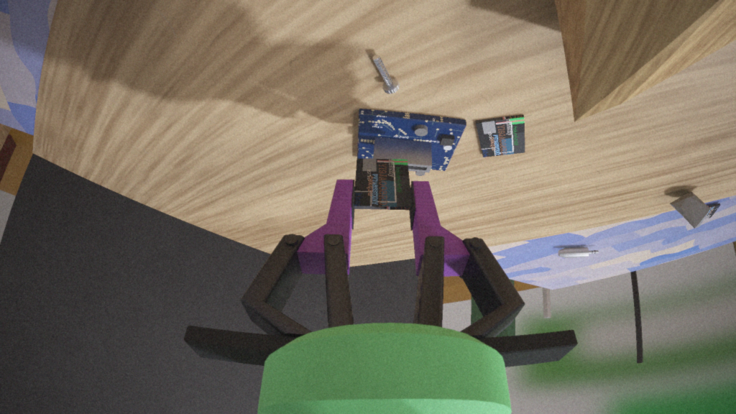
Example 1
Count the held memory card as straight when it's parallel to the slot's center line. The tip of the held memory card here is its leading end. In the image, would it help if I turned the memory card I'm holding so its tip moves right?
Yes
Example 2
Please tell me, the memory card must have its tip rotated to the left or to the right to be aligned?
To the right.
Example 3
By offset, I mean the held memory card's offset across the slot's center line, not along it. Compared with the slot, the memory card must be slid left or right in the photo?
Right
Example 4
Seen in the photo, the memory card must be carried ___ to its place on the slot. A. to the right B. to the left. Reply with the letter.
A
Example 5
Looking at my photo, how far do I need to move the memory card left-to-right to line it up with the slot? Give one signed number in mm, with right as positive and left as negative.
+9.8 mm
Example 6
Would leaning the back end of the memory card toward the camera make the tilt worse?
Yes
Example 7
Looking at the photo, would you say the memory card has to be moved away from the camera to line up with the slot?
Yes
